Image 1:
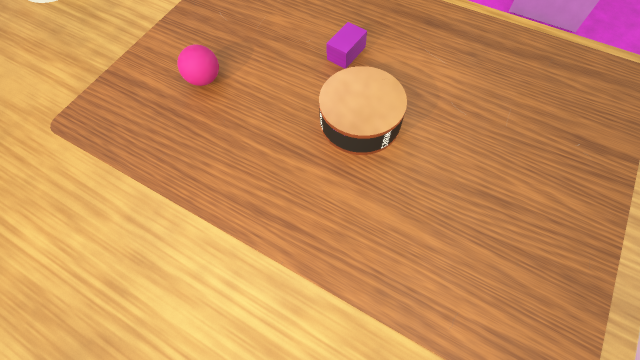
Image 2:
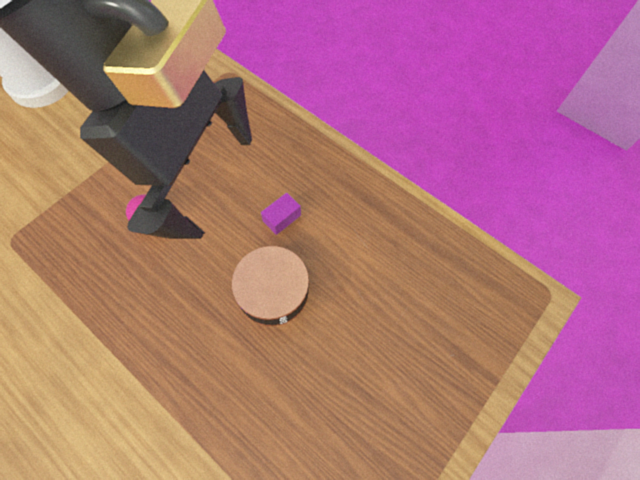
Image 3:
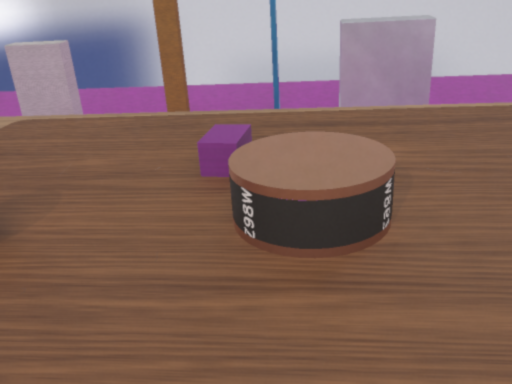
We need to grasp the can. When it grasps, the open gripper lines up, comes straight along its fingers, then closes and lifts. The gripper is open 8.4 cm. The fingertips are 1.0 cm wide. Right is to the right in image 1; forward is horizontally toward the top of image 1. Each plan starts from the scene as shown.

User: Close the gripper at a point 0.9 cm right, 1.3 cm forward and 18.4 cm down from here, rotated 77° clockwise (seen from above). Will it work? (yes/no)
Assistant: no

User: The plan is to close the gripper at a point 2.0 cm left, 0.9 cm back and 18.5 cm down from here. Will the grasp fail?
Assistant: Yes.
